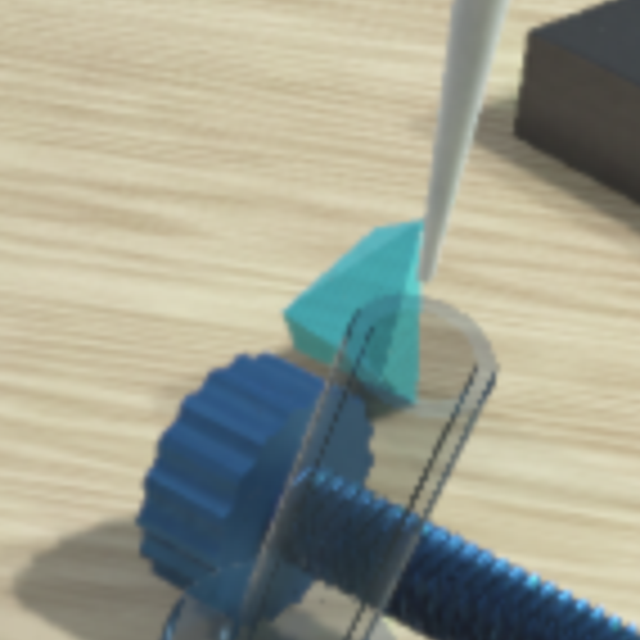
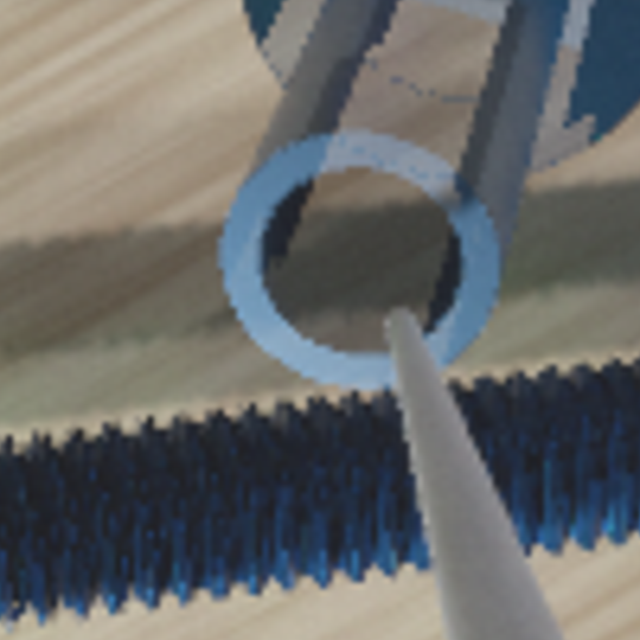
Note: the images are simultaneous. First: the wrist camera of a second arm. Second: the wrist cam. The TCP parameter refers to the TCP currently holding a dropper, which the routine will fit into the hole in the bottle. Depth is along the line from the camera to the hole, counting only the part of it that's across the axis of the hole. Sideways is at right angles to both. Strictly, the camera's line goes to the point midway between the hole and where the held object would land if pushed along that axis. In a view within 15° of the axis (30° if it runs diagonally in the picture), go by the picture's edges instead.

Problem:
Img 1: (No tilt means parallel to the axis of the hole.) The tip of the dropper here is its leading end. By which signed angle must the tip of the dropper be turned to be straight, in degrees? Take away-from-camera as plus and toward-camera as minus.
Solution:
+15°

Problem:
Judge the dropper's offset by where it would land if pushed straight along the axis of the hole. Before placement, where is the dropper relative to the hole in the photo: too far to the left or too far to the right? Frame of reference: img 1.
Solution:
It's too far to the left.

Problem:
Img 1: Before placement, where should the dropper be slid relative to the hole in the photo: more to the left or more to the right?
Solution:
It should be slid more to the right.

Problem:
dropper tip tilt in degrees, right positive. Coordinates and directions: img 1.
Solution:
11

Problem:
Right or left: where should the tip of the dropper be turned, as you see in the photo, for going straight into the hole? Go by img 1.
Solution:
left

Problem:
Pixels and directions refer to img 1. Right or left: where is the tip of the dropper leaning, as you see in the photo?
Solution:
right

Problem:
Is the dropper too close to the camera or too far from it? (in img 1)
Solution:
Too far
